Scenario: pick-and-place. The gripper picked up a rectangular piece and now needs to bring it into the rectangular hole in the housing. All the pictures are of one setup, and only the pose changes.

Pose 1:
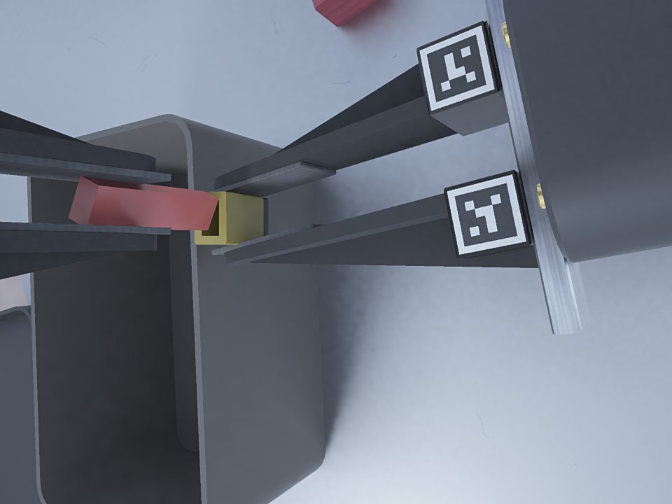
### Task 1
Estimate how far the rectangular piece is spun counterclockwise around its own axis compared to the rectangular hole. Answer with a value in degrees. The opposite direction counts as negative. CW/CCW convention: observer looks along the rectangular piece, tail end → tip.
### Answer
-24
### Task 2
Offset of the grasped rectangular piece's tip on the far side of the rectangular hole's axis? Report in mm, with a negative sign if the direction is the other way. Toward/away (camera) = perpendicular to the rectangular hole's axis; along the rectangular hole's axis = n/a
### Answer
+1.7
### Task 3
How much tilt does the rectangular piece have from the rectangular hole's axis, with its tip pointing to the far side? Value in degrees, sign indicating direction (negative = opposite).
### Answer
0
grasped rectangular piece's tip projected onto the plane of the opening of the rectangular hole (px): (206, 210)
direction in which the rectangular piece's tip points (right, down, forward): [0.40, -0.03, 0.91]

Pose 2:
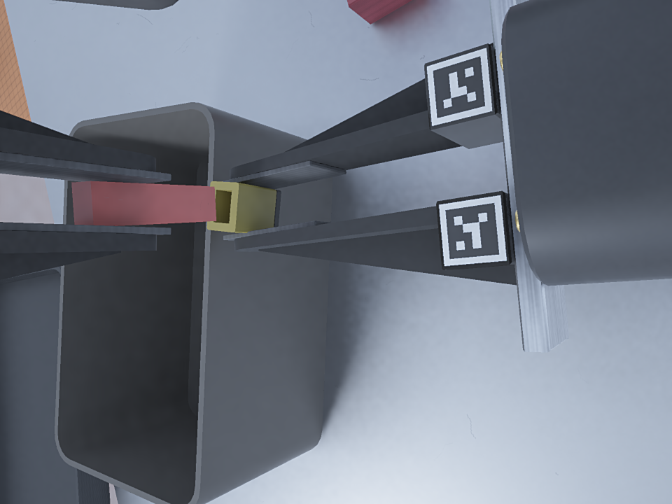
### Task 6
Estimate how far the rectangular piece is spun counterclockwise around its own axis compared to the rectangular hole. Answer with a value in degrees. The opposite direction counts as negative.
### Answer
+6
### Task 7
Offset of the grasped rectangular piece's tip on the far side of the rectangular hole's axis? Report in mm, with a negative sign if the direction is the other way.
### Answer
-2.5
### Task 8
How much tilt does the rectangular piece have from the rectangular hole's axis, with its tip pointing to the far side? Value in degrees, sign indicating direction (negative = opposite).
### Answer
+3
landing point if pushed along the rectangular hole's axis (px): (228, 206)
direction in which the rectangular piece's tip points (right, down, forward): [0.42, -0.08, 0.90]

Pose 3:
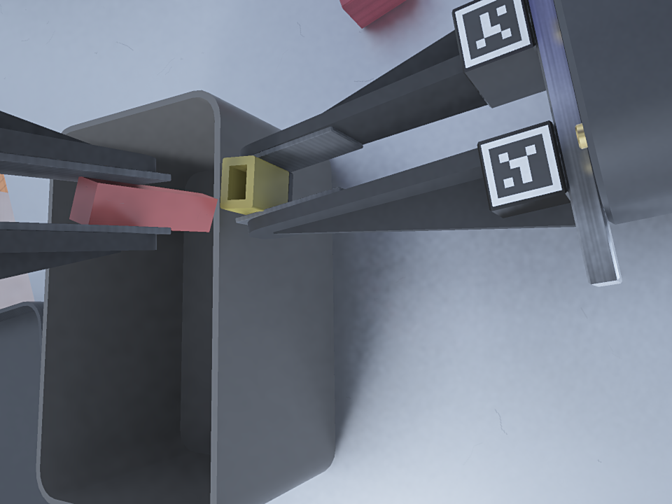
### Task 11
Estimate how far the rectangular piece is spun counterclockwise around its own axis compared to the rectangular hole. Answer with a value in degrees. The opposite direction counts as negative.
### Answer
-18
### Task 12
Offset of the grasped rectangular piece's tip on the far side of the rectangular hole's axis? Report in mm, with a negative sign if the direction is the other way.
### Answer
+5.8
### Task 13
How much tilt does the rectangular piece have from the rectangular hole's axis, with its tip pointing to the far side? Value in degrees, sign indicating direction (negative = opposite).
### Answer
+2
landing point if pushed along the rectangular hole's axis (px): (212, 214)
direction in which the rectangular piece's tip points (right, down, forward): [0.40, -0.01, 0.92]

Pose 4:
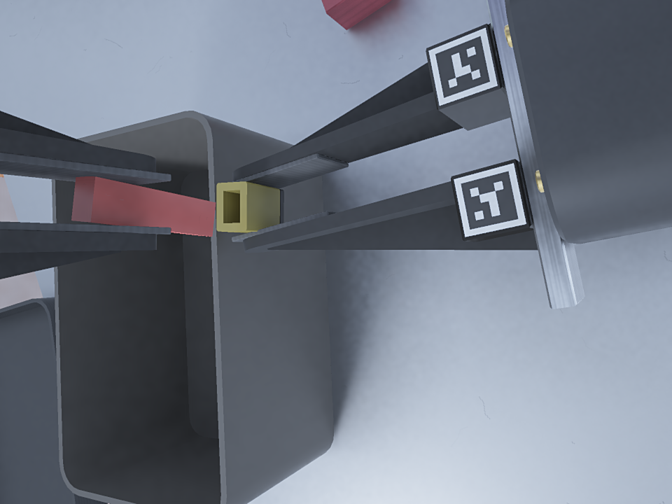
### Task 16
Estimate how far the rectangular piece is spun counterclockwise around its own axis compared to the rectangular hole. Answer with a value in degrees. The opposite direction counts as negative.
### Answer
-5
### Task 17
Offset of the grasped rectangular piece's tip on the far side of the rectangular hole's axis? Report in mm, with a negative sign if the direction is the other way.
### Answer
0.0
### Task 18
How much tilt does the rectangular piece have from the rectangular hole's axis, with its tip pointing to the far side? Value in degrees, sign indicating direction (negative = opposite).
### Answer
-1
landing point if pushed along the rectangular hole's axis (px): (230, 221)
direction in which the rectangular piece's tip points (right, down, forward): [0.41, 0.05, 0.91]

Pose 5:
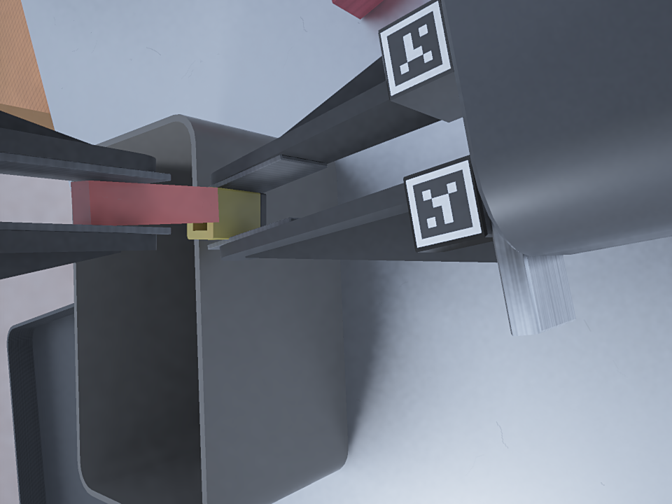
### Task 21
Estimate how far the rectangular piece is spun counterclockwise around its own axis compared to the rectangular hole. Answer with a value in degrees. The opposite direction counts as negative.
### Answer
0
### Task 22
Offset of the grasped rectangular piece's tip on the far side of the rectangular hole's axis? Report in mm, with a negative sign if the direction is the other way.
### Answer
-5.2
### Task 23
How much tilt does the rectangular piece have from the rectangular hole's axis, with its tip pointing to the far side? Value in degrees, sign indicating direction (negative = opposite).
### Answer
+7
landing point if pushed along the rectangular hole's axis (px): (212, 205)
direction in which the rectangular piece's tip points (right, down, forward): [0.46, -0.07, 0.89]
